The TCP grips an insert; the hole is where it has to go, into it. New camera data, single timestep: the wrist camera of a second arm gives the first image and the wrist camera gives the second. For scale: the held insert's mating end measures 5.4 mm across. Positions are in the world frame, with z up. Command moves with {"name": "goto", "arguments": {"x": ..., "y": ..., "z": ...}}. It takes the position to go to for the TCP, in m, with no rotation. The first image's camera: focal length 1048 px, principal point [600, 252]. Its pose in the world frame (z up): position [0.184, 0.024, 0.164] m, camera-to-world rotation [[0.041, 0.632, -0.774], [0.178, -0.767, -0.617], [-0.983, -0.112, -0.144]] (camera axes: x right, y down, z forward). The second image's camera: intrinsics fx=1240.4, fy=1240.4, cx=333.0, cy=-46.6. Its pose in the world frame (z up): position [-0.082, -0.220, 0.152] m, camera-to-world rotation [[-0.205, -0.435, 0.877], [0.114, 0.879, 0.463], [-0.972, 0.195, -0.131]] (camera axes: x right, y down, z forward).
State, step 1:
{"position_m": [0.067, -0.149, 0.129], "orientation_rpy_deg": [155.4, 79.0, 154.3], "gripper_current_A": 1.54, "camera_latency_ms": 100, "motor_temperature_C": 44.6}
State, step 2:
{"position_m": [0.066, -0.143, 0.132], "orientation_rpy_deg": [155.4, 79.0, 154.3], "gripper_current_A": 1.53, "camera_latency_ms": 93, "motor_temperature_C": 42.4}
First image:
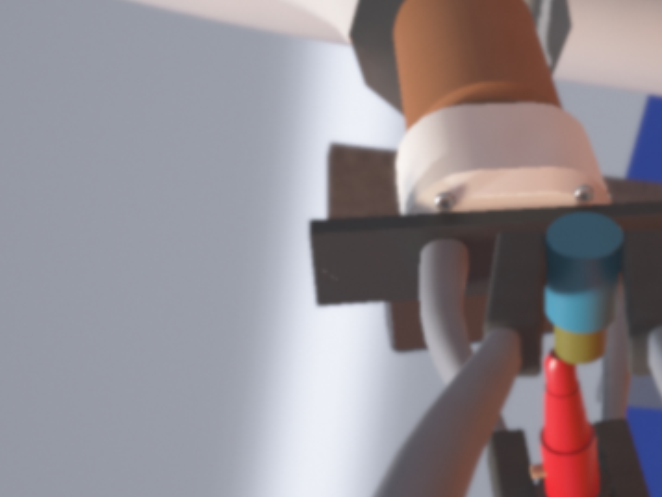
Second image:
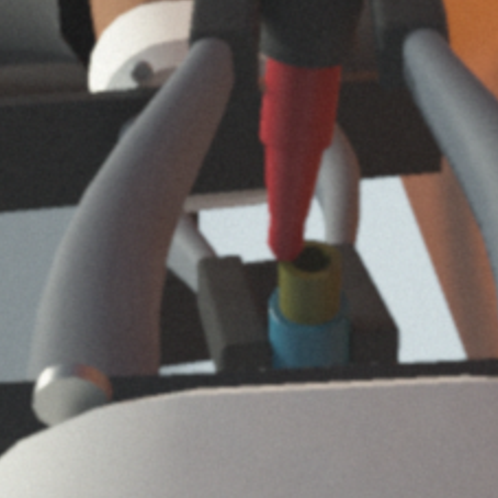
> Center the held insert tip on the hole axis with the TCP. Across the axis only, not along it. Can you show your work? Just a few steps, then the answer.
Now at [0.066, -0.143, 0.132]
Move by [-0.001, 0.000, -0.004]
x: 0.066 - 0.001 = 0.065
y: -0.143 + 0.000 = -0.143
z: 0.132 - 0.004 = 0.128
Answer: {"name": "goto", "arguments": {"x": 0.065, "y": -0.143, "z": 0.128}}
